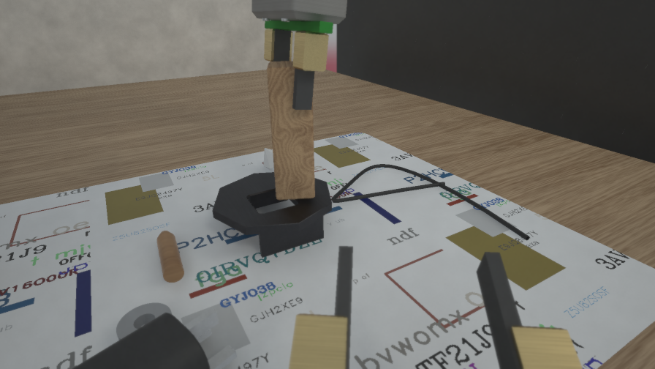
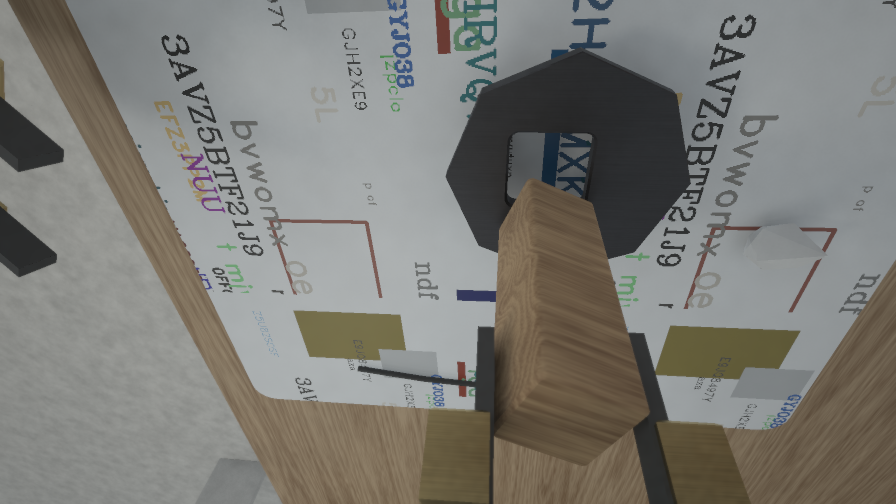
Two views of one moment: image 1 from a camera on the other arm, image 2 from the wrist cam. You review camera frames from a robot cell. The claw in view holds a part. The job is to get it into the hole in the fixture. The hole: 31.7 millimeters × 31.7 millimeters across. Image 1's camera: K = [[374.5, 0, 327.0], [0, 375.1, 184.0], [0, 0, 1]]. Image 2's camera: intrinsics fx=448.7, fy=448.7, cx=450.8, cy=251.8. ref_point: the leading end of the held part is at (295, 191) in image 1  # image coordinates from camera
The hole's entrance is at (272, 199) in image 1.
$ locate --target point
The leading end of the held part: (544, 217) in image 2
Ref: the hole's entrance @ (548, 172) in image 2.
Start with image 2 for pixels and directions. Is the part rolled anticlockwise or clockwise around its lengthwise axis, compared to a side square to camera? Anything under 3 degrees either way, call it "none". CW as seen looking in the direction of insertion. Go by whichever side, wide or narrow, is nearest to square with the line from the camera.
Clockwise
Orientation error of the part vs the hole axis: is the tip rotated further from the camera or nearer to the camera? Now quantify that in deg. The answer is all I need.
0 degrees
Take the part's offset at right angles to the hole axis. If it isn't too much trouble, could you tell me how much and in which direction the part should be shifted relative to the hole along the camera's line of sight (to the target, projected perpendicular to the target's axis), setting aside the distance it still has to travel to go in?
19 mm toward the camera
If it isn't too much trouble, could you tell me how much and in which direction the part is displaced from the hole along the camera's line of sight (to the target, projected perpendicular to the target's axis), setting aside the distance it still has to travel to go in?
19 mm away from the camera
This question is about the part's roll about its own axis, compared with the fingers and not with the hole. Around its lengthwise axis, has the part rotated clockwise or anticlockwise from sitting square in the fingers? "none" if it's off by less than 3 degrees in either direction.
Clockwise
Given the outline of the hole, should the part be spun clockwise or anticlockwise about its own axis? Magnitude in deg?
23 degrees anticlockwise
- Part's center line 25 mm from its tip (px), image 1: (294, 162)
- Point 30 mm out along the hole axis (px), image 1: (269, 163)
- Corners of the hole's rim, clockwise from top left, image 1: (246, 195), (283, 186), (299, 203), (259, 213)
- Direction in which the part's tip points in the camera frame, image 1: [0.01, 0.90, 0.44]
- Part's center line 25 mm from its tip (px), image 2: (548, 252)
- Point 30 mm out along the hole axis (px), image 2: (554, 211)
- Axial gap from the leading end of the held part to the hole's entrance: 2 mm
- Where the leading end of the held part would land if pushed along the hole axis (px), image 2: (544, 214)
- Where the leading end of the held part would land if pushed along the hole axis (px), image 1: (295, 193)
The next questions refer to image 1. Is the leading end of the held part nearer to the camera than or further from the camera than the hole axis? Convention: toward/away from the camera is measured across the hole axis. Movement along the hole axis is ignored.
Further
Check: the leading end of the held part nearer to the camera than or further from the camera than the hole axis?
Further
